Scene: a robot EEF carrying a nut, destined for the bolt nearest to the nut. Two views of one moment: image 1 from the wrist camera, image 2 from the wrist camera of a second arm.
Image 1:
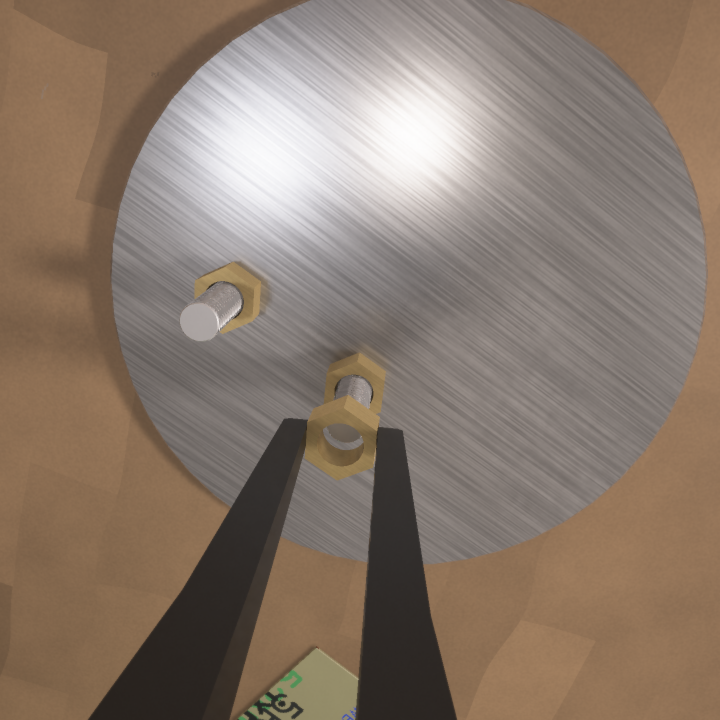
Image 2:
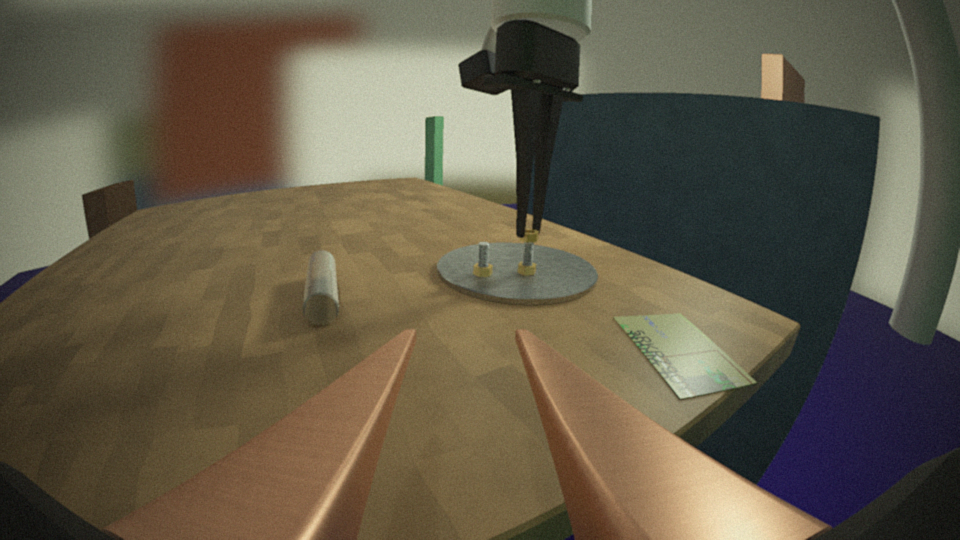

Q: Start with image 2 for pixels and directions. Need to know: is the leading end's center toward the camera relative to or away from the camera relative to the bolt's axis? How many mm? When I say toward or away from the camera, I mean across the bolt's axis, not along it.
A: 0.0 mm
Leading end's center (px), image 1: [345, 429]
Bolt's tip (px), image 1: [346, 425]
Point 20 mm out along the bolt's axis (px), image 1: [334, 475]
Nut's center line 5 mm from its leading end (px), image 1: [341, 440]
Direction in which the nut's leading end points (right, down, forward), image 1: [0.11, -0.32, 0.94]
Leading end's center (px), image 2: [529, 240]
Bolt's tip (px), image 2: [528, 242]
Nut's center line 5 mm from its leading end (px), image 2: [529, 233]
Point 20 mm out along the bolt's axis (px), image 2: [530, 216]
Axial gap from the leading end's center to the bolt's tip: 1.9 mm
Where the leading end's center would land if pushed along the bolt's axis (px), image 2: [528, 242]
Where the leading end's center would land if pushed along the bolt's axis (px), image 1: [346, 425]
